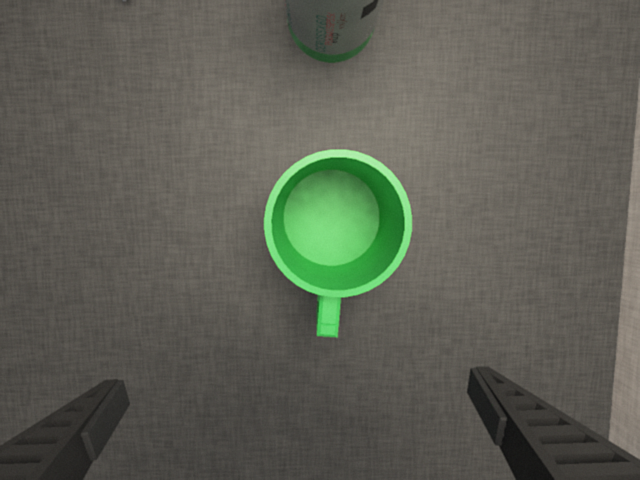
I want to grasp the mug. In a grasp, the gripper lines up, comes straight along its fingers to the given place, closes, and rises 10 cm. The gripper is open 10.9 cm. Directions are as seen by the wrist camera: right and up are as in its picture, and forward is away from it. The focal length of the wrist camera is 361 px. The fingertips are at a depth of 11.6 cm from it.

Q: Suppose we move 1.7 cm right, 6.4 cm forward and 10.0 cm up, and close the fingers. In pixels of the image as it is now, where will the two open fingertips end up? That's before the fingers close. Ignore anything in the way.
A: [230, 135] and [449, 129]

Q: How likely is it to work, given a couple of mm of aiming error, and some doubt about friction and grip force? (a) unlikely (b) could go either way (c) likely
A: a
